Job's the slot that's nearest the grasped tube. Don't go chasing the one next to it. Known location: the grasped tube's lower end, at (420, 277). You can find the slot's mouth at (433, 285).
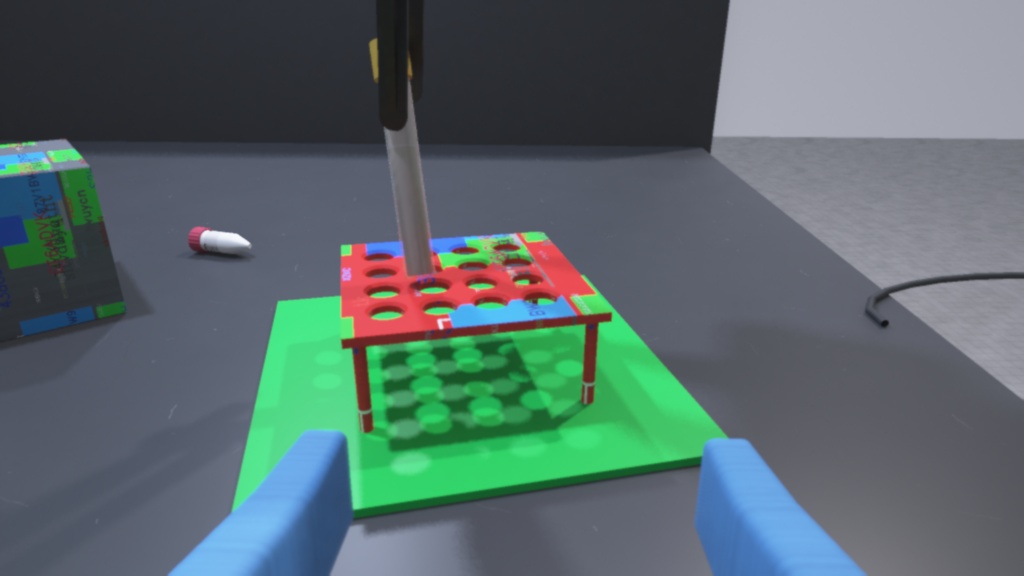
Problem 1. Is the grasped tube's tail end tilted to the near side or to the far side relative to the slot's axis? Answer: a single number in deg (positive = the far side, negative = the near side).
21
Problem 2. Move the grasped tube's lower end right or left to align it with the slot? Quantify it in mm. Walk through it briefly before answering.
Tip at (420, 277), slot at (433, 285)
Gap along the axis ≈ 3.4 mm
Pushed straight in, it lands at (420, 285)
Its miss has a component of 12.2 px left
Scale that way ≈ 2.55 px/mm
Offset = 12.2 / 2.55 = 4.8 mm
So: 4.8 mm right
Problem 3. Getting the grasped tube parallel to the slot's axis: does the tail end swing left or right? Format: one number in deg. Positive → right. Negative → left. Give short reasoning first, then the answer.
Tip at (420, 277)
50 mm back along its center line: (403, 149)
If it were straight, that would be at (413, 149)
The difference has a component of 11.5 px left
At about 2.69 px/mm, that's 11.5 / 2.69 = 4.3 mm
Its tail end leans asin(4.3 / 50) = 5° that way, so its tip points right
So: 5
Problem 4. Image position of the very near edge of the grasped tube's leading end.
(419, 277)
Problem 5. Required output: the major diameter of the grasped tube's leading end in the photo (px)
28
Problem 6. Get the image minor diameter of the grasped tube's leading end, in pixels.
0
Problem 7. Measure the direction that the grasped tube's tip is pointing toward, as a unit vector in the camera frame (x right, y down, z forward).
[0.13, 0.99, 0.05]
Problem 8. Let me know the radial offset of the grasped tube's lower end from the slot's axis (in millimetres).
4.8
